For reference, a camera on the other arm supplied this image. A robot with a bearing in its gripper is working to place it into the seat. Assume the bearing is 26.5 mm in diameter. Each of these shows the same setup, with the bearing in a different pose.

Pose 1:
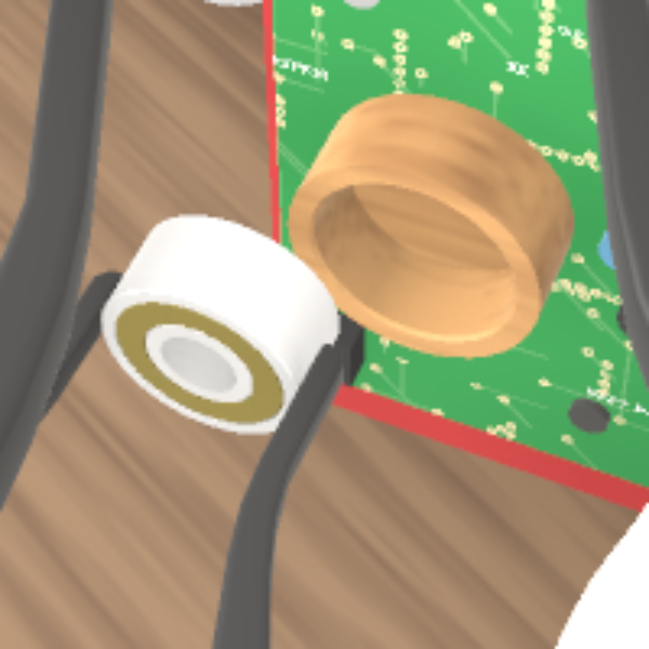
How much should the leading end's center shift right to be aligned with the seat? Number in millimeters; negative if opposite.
+17.1

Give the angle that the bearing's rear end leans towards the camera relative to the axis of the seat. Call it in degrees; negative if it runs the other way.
-3

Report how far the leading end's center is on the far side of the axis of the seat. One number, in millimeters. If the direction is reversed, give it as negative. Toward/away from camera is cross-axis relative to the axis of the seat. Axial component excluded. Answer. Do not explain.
+6.4
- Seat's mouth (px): x=411, y=264
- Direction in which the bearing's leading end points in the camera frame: [0.39, -0.66, 0.64]

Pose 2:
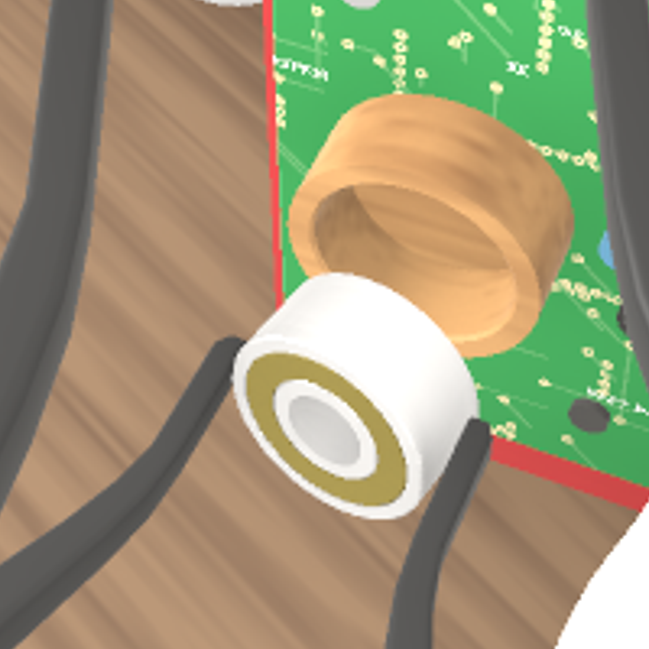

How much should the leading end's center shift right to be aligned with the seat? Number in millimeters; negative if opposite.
-2.2

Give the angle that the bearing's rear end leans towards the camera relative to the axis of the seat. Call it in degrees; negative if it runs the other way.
+1

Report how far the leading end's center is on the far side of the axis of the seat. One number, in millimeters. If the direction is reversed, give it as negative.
-3.2
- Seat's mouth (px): x=411, y=264
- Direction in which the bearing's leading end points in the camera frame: [0.56, -0.51, 0.65]

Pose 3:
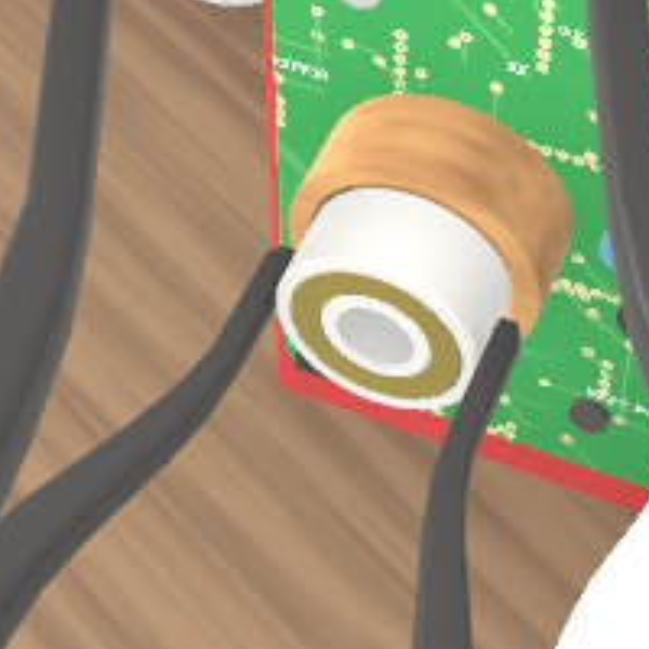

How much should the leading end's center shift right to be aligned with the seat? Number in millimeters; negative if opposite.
0.0

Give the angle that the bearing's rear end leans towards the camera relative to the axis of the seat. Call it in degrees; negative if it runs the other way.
0

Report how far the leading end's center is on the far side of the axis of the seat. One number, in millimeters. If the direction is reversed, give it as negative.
0.0
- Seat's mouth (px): x=411, y=264
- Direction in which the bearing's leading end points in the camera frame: [0.39, -0.63, 0.67]

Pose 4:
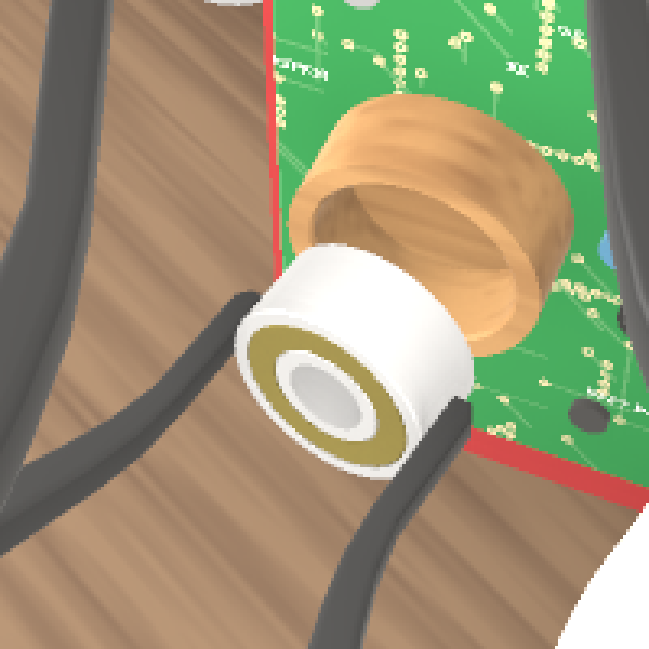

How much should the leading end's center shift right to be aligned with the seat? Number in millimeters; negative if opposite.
-0.1

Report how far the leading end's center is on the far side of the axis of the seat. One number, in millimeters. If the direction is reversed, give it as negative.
0.0
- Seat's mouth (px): x=411, y=264
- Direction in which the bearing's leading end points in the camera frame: [0.54, -0.57, 0.62]

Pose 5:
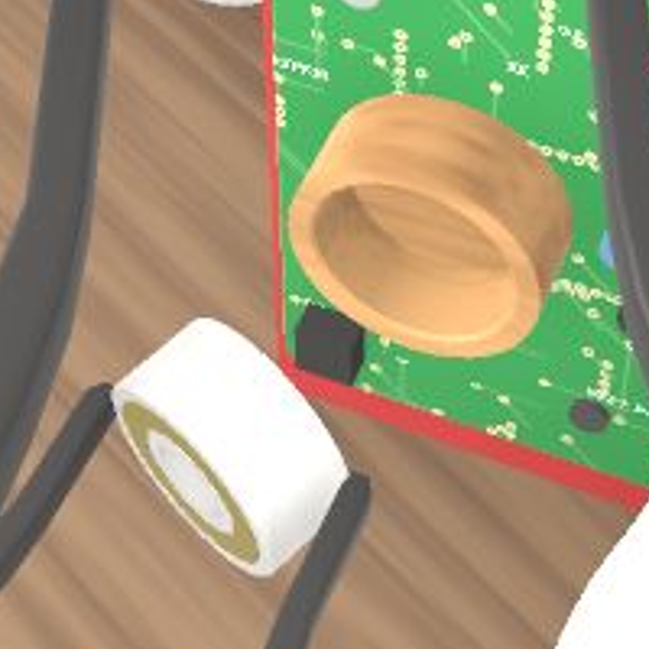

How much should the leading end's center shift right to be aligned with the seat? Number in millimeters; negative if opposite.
+6.7

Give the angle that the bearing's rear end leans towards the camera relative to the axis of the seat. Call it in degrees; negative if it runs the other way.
-13

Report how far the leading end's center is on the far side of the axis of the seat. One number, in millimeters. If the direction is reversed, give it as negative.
-6.2
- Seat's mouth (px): x=411, y=264
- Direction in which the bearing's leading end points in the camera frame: [0.72, -0.55, 0.43]

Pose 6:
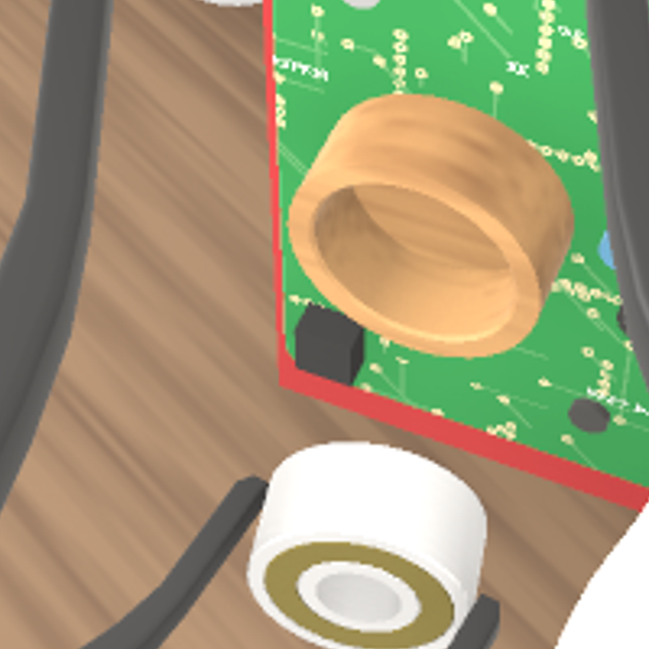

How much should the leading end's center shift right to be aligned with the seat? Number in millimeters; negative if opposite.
-9.4

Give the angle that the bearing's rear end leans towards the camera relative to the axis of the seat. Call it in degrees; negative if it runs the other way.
+4

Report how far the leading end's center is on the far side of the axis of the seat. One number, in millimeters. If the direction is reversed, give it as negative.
+11.8
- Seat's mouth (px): x=411, y=264
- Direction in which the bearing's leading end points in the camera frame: [0.19, -0.66, 0.73]

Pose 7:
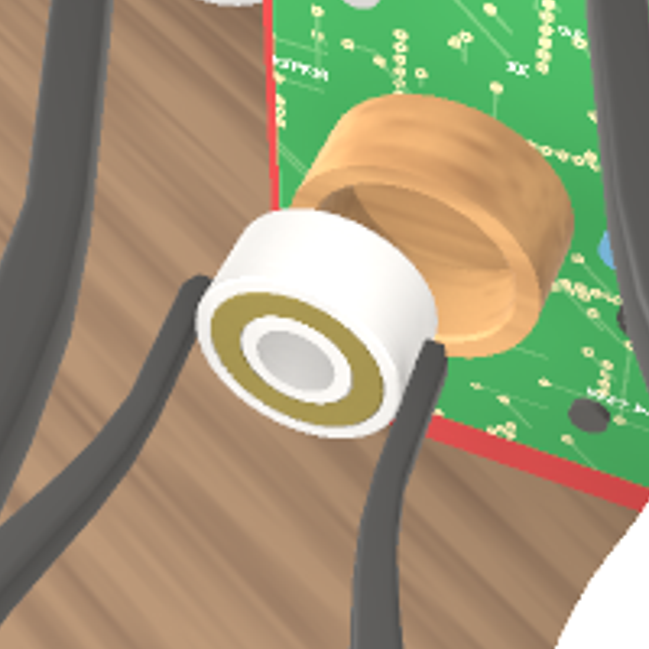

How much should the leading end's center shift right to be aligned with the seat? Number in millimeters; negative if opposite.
+6.8

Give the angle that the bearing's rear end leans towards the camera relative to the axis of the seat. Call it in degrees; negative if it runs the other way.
+2

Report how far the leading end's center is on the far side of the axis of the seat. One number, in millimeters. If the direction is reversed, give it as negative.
-0.3
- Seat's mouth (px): x=411, y=264
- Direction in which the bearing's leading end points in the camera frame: [0.39, -0.60, 0.70]

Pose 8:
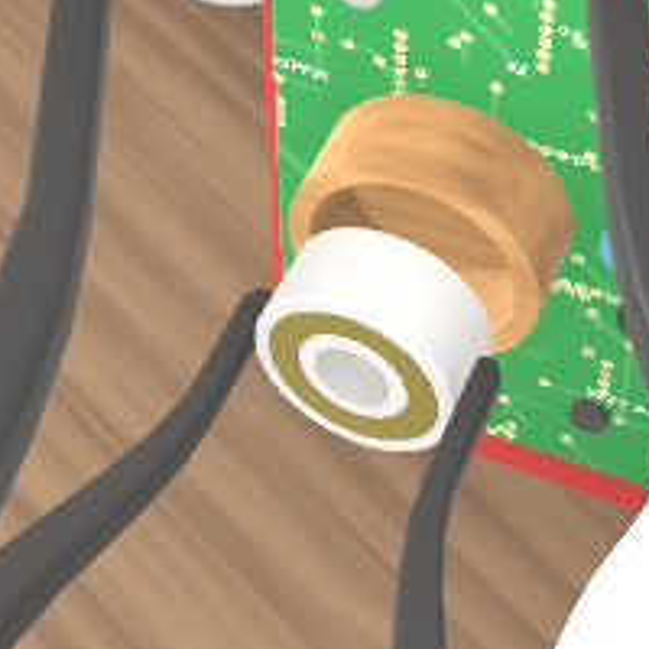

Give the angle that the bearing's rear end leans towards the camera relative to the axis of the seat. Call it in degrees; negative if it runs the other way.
-1

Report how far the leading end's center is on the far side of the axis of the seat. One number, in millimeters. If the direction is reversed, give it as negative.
+2.1
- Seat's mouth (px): x=411, y=264
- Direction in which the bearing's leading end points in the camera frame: [0.43, -0.62, 0.66]
